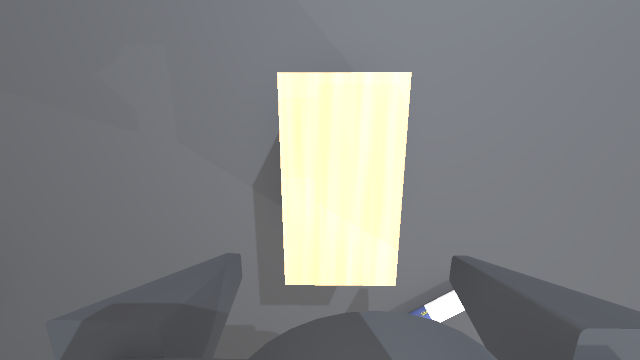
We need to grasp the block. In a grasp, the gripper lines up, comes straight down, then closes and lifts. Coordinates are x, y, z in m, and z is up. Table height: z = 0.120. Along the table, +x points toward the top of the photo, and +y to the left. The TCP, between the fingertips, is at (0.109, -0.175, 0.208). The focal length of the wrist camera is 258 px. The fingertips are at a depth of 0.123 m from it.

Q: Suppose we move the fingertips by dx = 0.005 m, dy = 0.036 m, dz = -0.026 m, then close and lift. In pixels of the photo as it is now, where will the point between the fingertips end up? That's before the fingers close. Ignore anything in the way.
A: (278, 232)

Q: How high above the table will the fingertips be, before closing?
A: 0.062 m

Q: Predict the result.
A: A finger hits the block on the way in.

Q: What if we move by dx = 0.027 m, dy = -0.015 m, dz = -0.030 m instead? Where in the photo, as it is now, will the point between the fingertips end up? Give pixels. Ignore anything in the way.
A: (369, 194)

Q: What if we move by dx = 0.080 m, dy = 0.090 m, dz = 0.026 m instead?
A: (70, 81)
